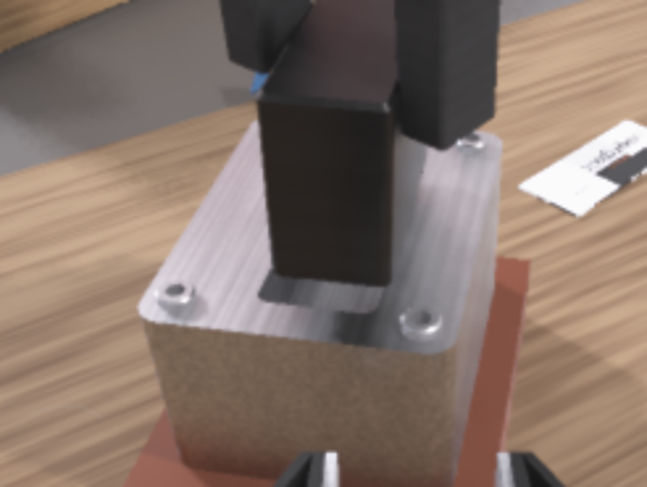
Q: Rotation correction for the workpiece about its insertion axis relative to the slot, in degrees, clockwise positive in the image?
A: +2
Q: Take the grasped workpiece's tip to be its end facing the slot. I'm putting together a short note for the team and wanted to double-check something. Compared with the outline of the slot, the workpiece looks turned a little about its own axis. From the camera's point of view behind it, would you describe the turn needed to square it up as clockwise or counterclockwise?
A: Clockwise
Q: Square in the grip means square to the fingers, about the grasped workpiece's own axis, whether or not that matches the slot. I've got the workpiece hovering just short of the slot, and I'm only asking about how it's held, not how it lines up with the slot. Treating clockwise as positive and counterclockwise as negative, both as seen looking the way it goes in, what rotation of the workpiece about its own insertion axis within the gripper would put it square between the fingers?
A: 32°
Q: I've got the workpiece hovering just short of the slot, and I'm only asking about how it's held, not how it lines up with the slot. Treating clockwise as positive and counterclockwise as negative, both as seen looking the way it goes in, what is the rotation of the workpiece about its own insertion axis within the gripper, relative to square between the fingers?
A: -32°
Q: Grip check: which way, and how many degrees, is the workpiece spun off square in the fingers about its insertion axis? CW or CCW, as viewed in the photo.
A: CCW 32°
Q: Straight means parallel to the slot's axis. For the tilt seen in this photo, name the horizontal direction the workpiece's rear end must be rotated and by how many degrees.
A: Left, 2°
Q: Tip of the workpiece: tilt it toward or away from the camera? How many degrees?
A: Away, 2°
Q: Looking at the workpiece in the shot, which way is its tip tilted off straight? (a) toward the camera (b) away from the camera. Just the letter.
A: a
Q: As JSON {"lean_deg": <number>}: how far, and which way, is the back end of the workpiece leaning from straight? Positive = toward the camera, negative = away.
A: {"lean_deg": -2}
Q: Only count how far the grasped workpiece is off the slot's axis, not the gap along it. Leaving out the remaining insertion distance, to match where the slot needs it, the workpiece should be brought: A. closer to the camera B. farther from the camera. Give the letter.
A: B
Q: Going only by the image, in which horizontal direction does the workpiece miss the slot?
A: Rightward
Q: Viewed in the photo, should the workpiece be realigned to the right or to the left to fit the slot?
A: Left
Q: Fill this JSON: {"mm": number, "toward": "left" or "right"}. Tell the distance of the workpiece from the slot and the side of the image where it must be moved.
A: {"mm": 1.8, "toward": "left"}
